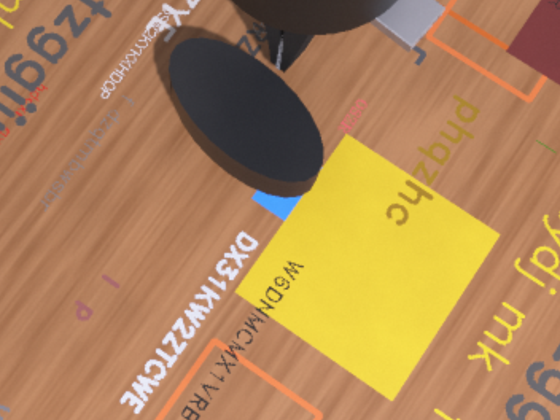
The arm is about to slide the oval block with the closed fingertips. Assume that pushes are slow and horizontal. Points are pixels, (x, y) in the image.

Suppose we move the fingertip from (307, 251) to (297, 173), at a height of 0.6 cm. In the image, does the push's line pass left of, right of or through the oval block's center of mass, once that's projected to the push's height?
Right of it

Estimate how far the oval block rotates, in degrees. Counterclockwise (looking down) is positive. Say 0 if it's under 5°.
13
